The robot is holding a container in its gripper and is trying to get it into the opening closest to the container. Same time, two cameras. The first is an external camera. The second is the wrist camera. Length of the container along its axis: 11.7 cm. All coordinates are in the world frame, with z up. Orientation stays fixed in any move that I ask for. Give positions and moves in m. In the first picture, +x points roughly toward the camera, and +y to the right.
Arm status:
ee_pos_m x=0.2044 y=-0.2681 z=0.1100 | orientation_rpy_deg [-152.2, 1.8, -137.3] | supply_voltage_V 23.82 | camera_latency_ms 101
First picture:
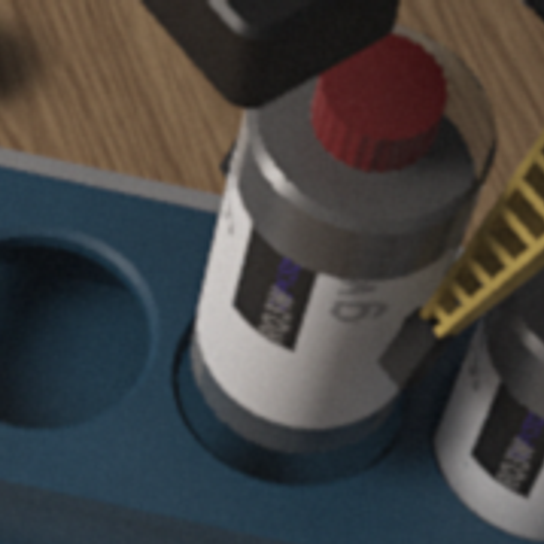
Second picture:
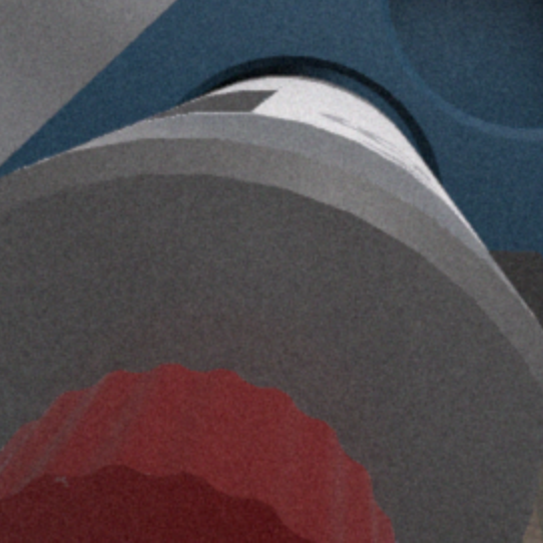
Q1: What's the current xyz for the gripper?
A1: x=0.2044 y=-0.2681 z=0.1100

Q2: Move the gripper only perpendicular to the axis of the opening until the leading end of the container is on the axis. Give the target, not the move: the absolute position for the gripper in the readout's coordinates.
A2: x=0.2032 y=-0.2677 z=0.1100

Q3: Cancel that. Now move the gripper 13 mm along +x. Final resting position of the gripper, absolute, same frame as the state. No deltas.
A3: x=0.2174 y=-0.2681 z=0.1100
